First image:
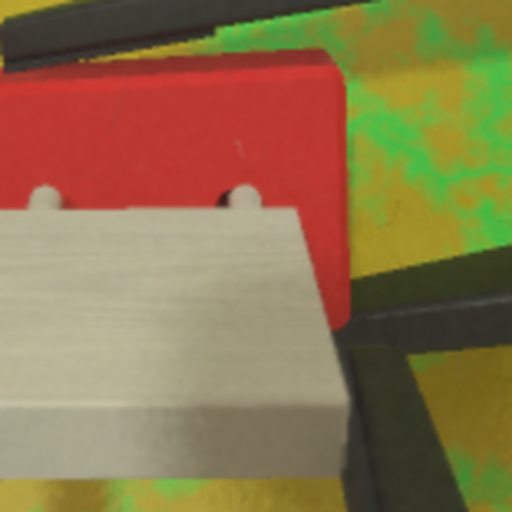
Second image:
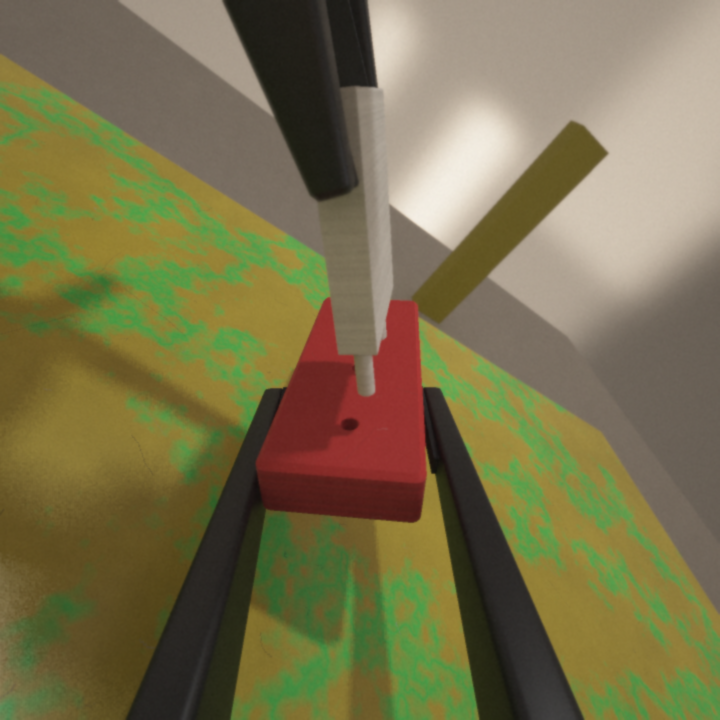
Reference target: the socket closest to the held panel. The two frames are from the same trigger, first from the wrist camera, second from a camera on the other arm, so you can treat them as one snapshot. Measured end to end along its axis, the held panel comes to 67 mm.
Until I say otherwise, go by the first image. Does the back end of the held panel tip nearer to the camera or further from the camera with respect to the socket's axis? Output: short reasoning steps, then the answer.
If it were straight, the held panel would be seen about 16° from end-on
It's seen about 22° from end-on
Its back end leans 22 - 16 = 6° further from the camera, so its tip points nearer to the camera
=> Further
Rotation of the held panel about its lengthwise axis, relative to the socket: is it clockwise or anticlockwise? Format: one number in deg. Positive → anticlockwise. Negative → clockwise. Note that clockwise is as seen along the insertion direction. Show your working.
Across its tip, its midline runs from (30, 199) to (259, 198)
Matched to the socket, that would run from (31, 205) to (259, 191)
So it's rolled about 4° clockwise
=> -4
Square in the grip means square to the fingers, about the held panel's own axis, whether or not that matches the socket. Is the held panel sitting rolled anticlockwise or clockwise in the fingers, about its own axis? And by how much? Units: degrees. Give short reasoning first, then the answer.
Across its tip, its midline runs from (30, 199) to (259, 198)
Square in the fingers, that would run from (30, 199) to (259, 198)
So it's rolled about 0°
=> 0 degrees
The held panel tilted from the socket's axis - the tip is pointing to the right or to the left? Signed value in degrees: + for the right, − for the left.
-1
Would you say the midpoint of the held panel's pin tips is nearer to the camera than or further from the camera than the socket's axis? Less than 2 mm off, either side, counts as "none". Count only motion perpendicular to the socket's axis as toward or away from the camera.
Nearer
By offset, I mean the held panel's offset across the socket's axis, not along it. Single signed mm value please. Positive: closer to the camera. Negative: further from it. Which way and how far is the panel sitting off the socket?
5.8
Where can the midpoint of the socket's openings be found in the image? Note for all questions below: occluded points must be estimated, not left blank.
(140, 211)
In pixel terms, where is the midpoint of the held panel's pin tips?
(145, 198)
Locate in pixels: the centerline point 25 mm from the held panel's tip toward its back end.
(145, 269)
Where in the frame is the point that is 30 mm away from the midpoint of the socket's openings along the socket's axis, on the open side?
(136, 274)
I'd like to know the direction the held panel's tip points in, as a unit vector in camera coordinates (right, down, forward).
[-0.01, -0.40, 0.92]
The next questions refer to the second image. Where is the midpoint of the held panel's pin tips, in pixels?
(373, 362)
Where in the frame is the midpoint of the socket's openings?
(354, 392)
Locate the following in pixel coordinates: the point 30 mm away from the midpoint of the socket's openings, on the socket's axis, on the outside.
(355, 305)
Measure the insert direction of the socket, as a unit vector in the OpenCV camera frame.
[-0.01, 0.85, 0.53]
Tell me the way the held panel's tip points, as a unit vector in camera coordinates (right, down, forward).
[0.09, 0.84, 0.53]
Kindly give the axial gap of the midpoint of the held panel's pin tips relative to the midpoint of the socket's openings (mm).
12.5
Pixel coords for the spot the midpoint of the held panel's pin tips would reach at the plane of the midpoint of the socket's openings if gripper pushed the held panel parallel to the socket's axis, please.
(372, 396)
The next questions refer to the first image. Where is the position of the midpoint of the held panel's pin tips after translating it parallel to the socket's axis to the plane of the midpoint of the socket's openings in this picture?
(146, 176)
